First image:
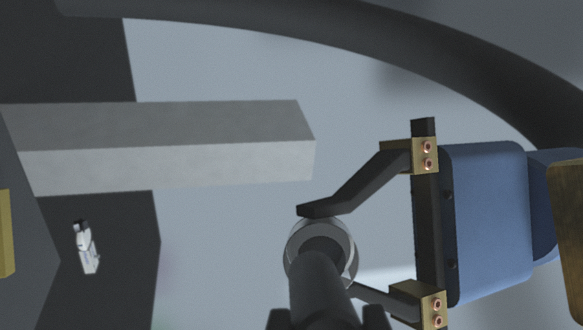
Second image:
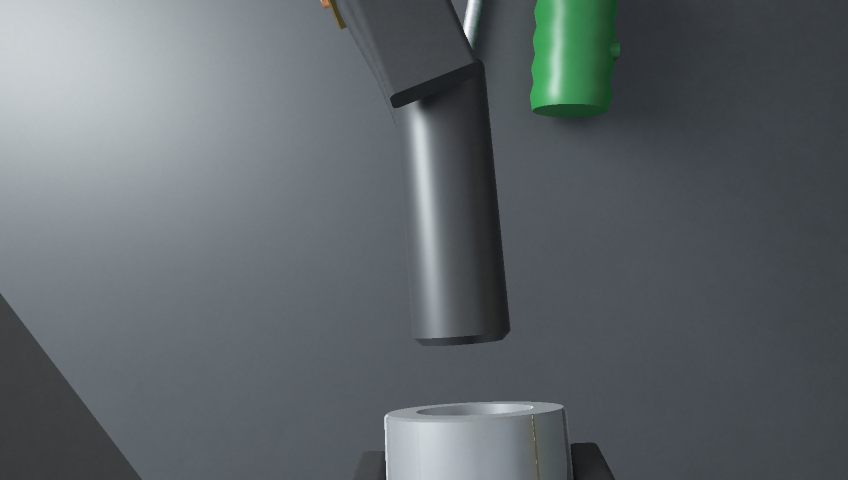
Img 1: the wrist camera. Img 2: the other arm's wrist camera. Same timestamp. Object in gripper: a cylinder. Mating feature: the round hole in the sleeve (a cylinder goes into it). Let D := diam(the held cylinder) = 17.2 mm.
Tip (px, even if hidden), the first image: (312,273)
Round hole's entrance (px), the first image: (320,260)
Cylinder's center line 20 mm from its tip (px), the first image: (317,295)
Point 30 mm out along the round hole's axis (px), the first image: (322,287)
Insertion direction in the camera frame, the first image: [0.06, -0.03, 1.00]
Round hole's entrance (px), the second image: (474,409)
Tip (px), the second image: (462,342)
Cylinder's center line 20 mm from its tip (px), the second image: (452,229)
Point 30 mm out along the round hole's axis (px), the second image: (462,232)
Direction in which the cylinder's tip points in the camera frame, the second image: [0.08, 0.99, -0.13]
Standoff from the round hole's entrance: 0.0111 m
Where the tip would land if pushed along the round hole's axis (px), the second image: (466,407)
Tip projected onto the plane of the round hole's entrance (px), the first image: (312,264)
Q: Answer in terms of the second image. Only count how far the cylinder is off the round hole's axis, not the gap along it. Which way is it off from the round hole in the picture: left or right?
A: Left
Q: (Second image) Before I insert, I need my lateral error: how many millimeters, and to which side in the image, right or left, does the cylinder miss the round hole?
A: 1.3 mm, left
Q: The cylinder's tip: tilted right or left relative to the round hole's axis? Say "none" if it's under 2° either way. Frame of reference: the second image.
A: none
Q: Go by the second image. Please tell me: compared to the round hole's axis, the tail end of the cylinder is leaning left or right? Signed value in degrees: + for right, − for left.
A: -1
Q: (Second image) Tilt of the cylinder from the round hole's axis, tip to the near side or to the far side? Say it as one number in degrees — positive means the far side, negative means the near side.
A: 5
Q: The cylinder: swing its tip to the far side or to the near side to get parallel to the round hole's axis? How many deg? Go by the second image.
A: Near side, 5°
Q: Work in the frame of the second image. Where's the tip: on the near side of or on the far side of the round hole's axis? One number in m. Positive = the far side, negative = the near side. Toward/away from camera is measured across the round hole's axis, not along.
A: 0.0034
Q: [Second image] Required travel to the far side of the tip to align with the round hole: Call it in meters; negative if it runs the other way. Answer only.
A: -0.0034
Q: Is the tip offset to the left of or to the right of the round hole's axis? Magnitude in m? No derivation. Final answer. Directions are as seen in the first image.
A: Left, 0.0034 m
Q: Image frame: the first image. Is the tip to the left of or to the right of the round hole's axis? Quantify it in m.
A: Left, 0.0034 m
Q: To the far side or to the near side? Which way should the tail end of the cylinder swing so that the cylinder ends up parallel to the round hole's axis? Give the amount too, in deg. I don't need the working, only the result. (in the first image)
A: Near side, 1°
